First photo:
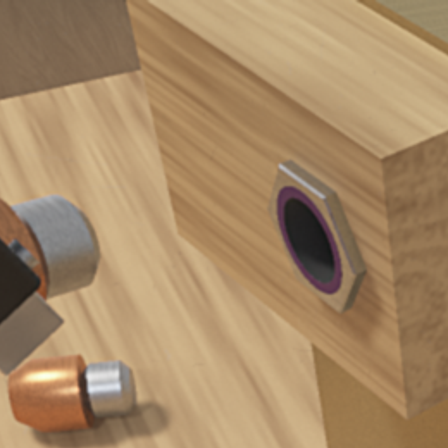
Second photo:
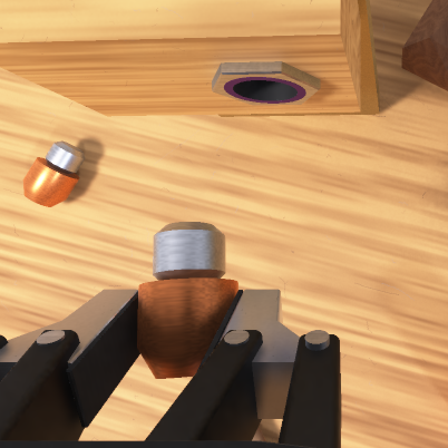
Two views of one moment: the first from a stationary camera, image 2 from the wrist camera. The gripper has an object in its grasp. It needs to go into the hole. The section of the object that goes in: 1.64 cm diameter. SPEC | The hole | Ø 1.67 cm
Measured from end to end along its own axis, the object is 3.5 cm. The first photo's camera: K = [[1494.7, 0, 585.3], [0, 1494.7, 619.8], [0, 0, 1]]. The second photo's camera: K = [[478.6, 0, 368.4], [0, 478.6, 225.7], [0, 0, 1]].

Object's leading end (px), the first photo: [81, 238]
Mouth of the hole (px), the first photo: [309, 241]
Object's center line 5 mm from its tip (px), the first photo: [56, 245]
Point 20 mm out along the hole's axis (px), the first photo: [216, 282]
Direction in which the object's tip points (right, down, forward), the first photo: [0.68, -0.41, 0.61]
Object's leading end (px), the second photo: [190, 227]
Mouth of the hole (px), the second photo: [265, 91]
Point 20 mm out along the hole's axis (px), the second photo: [264, 166]
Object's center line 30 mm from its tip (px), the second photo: [189, 353]
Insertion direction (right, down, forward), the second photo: [0.00, -1.00, 0.05]
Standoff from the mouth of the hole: 3.61 cm
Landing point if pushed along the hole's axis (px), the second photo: [192, 81]
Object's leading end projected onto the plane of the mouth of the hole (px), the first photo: [254, 167]
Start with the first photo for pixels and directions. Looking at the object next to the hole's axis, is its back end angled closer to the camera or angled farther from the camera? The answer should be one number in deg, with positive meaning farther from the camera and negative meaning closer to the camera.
-10
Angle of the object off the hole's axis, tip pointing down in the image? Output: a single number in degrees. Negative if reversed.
5
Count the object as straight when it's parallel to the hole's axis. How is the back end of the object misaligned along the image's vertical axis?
Tilted up
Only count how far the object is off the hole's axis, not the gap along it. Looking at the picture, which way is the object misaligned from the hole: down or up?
Up
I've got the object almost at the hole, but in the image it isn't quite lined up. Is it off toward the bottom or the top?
top
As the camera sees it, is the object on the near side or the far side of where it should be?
the far side
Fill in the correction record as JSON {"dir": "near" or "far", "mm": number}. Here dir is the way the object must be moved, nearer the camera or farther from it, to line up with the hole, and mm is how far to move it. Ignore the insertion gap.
{"dir": "near", "mm": 8.6}
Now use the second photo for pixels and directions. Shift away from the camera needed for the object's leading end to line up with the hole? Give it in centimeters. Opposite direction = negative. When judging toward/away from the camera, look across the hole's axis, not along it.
0.22
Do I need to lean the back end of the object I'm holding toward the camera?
No.
